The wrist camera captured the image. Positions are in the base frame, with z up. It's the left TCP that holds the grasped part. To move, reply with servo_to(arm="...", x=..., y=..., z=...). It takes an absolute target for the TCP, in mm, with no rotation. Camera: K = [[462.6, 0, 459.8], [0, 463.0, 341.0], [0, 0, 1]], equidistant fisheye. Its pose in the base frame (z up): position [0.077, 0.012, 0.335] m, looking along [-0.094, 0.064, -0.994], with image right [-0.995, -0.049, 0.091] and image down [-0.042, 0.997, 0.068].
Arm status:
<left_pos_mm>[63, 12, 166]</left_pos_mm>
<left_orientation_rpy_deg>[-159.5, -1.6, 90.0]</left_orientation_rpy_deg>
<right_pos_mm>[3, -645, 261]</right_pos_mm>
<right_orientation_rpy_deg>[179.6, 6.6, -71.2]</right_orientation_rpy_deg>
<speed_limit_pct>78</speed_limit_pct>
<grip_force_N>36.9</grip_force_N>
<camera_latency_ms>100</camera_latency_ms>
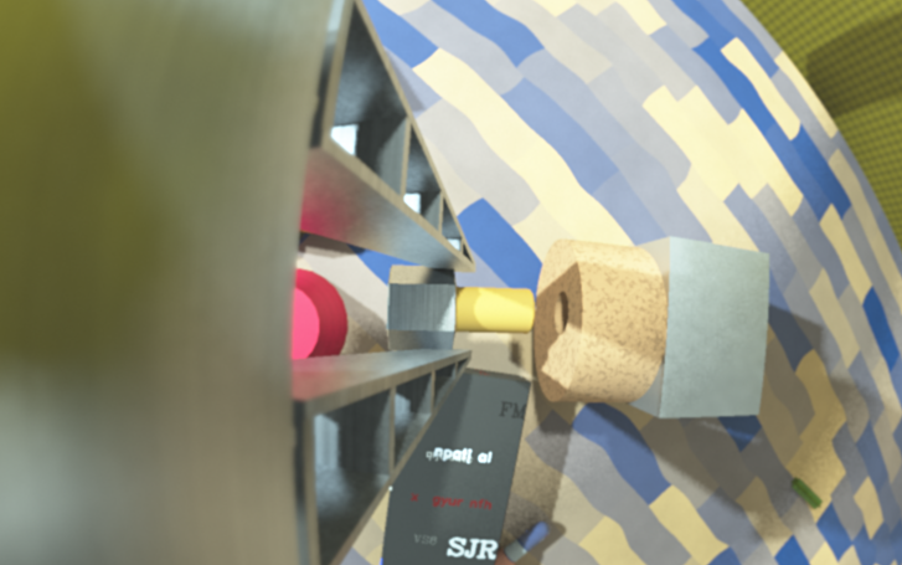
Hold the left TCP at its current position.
servo_to(arm="left", x=63, y=12, z=166)
